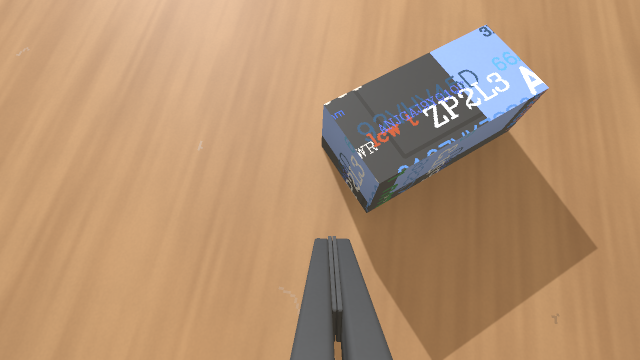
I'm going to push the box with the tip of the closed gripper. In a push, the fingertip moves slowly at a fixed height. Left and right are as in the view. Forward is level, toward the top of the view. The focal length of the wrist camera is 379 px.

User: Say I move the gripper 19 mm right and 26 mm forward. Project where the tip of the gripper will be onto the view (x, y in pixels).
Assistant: (390, 168)

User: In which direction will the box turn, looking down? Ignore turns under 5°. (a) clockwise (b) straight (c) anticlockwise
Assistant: b
